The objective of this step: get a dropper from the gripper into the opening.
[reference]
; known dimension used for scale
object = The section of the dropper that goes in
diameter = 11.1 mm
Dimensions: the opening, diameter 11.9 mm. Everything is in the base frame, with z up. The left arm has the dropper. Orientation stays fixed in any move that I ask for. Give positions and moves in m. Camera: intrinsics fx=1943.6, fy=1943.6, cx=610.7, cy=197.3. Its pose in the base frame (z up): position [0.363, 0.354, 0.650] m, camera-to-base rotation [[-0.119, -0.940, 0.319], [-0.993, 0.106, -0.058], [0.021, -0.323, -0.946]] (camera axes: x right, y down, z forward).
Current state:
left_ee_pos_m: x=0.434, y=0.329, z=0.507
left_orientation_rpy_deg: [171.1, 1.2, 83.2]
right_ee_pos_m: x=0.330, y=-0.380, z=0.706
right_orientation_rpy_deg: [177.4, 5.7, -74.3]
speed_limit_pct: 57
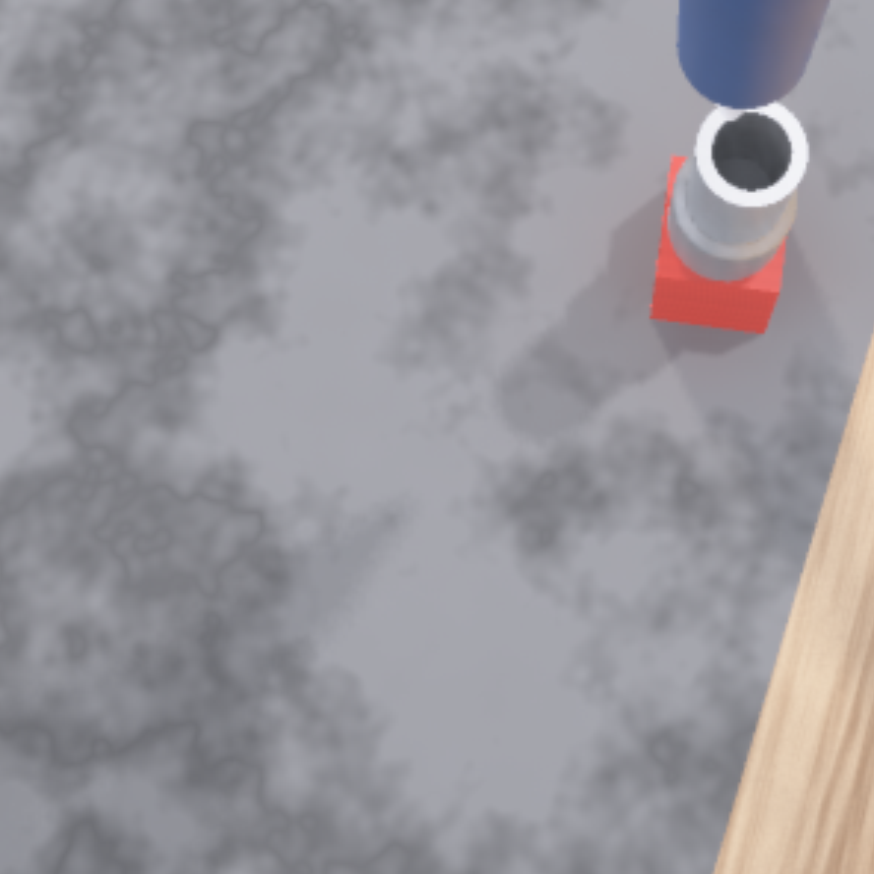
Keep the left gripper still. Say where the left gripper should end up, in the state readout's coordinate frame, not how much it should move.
x=0.434, y=0.329, z=0.507
